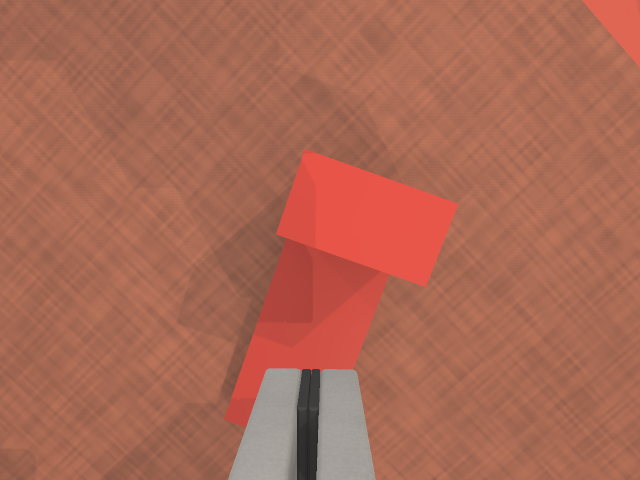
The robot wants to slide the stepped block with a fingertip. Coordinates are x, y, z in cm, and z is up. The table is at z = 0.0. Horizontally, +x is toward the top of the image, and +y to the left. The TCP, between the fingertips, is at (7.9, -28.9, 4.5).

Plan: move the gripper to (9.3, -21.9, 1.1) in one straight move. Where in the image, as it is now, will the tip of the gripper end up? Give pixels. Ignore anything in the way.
(117, 319)

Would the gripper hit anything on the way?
No
